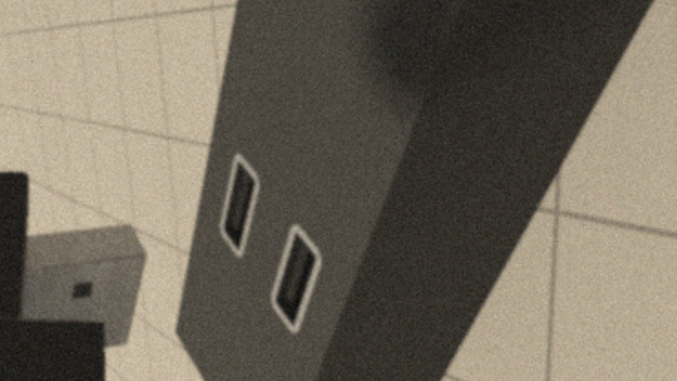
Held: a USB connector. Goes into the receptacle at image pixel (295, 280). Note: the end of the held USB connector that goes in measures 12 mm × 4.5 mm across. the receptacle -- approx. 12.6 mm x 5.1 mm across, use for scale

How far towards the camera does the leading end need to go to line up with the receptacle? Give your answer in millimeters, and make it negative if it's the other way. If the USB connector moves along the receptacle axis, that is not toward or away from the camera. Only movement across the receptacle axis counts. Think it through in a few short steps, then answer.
Leading end at [129, 286], receptacle at [295, 280]
Gap along the axis ≈ 29.7 mm
Pushed straight in, it lands at [400, 224]
Its miss has a component of 113.9 px towards the camera
Scale that way ≈ 4.98 px/mm
Offset = 113.9 / 4.98 = 22.9 mm
Answer: -22.9
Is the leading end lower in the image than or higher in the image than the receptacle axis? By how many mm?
3.5 mm higher
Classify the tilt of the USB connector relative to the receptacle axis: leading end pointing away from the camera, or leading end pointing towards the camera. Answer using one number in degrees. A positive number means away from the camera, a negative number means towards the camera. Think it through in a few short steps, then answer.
If it were straight, the USB connector would be seen about 71° from end-on
It's seen about 70° from end-on
Its rear end leans 71 - 70 = 1° towards the camera, so its leading end points away from the camera
Answer: 1
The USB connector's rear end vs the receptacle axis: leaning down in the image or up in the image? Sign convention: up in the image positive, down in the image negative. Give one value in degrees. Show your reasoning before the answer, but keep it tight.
Leading end at [129, 286]
10 mm back along its center line: [27, 300]
If it were straight, that would be at [28, 309]
The difference has a component of 9.4 px up in the image
At about 10.86 px/mm, that's 9.4 / 10.86 = 0.9 mm
Its rear end leans asin(0.9 / 10) = 5° that way, so its leading end points down in the image
Answer: 5
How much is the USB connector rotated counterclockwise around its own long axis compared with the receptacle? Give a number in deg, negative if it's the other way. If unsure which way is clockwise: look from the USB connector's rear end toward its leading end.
0
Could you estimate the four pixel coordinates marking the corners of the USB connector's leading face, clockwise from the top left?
[131, 222], [148, 254], [127, 346], [113, 314]
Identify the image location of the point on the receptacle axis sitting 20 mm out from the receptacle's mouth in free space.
[150, 314]
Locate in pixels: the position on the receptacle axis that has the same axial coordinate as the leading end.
[76, 332]
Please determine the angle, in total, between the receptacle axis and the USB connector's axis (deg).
5
